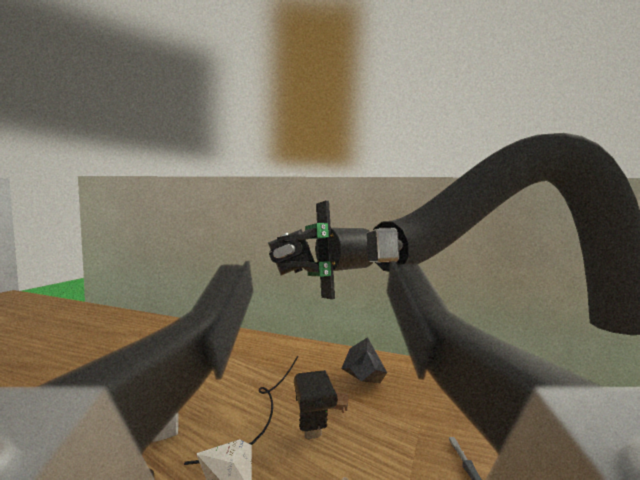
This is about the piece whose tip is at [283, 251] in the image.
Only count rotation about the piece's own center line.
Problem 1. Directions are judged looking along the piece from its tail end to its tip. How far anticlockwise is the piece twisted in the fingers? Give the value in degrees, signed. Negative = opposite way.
-18.8

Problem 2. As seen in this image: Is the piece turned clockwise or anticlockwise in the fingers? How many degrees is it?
18.8° anticlockwise

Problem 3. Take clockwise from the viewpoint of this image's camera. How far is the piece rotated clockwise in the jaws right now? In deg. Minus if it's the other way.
-18.8
